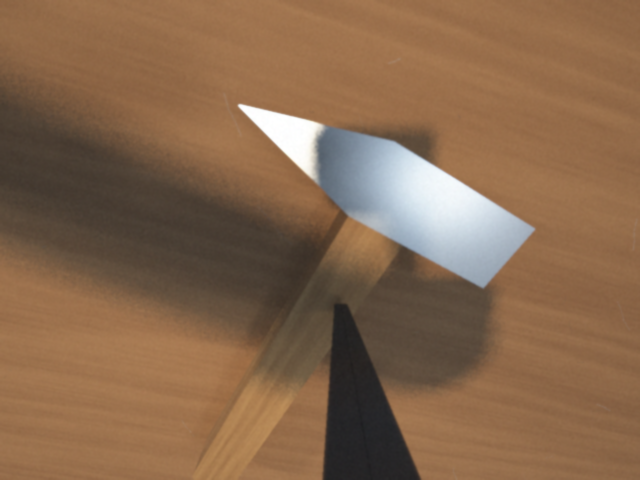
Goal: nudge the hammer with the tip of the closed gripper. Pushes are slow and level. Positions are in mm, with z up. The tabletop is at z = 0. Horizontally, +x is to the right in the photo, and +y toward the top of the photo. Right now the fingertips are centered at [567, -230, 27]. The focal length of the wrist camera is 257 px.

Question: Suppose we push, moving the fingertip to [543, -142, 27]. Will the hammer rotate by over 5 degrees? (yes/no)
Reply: yes

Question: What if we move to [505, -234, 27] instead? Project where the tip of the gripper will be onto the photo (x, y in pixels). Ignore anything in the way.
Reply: [214, 315]

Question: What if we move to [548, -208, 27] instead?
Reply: [299, 268]

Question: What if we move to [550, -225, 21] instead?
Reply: [305, 293]

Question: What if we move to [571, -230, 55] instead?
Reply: [357, 352]
